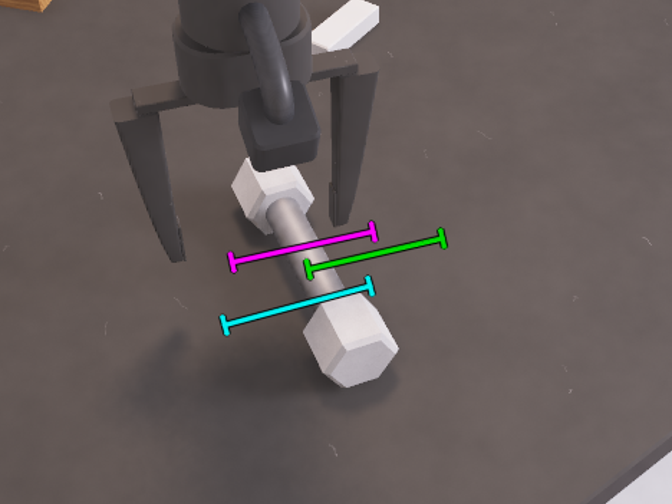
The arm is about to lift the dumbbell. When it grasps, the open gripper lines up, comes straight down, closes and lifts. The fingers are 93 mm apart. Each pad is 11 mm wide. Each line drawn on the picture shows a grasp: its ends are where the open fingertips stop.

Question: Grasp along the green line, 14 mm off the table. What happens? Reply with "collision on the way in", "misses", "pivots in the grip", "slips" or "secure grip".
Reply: collision on the way in
